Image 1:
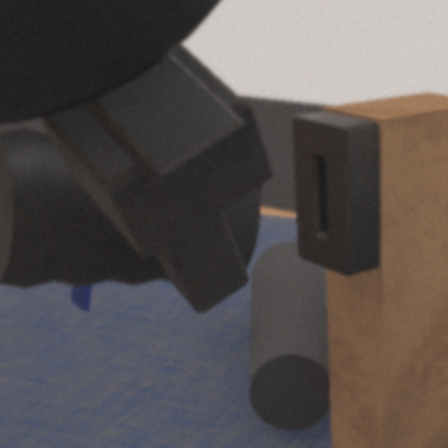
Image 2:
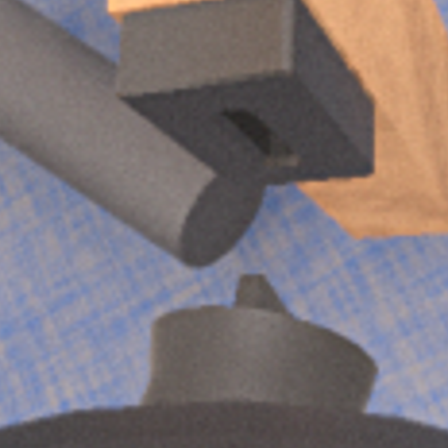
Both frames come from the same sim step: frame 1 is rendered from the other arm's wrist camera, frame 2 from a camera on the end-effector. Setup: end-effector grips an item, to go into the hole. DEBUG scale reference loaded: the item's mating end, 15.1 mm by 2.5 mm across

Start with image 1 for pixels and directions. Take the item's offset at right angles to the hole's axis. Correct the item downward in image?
No

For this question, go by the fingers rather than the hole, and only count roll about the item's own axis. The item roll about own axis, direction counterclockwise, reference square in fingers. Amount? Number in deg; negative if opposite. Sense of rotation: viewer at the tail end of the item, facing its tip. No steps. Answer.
18

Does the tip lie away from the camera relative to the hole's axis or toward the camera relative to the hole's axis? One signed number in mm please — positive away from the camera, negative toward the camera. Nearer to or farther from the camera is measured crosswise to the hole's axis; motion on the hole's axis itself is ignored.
-2

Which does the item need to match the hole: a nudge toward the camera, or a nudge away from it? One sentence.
It needs a nudge away from the camera.

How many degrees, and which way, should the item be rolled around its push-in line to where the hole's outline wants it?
3° counterclockwise.

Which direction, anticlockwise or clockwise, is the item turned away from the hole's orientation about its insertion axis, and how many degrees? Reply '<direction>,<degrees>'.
clockwise,3
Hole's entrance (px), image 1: (319, 197)
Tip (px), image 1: (254, 215)
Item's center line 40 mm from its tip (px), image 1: (45, 209)
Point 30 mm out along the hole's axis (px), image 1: (191, 224)
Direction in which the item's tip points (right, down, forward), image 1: [0.77, -0.07, 0.63]
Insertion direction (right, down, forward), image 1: [0.75, -0.27, 0.60]
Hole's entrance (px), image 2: (257, 140)
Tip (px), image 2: (272, 302)
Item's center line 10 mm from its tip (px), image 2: (257, 399)
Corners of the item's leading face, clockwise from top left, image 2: (239, 273), (263, 274), (301, 328), (280, 327)
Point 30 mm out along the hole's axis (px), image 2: (249, 432)
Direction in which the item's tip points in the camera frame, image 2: [0.15, -0.90, 0.41]
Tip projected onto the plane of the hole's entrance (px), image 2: (276, 139)
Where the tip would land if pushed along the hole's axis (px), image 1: (325, 200)
